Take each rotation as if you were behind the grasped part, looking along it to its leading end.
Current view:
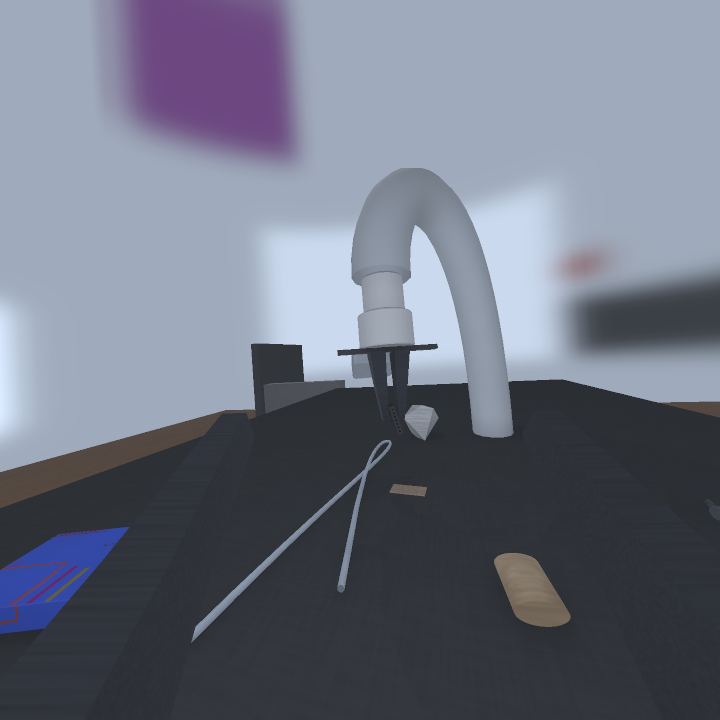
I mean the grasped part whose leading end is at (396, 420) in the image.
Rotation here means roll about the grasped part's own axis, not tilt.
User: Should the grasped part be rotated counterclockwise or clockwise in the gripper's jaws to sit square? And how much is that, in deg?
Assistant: counterclockwise, 14 degrees
